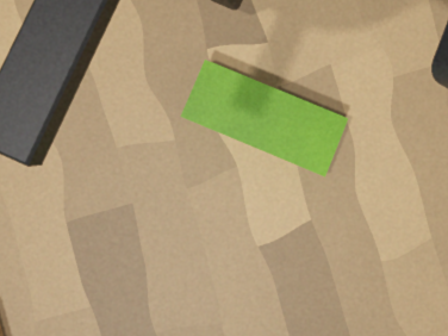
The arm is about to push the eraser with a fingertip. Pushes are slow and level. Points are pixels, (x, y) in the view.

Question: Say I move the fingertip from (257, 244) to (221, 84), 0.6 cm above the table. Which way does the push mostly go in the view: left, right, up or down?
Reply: up

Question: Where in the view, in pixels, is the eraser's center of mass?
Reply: (264, 118)

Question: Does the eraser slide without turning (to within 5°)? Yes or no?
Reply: No
